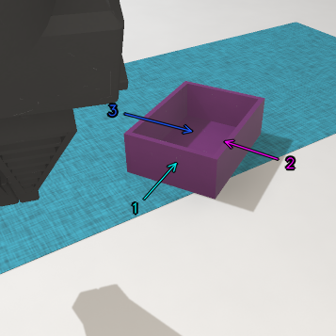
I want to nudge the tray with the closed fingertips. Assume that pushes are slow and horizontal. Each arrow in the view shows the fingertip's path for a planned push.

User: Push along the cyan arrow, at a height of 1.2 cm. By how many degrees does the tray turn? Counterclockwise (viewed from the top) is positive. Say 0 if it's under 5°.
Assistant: 0
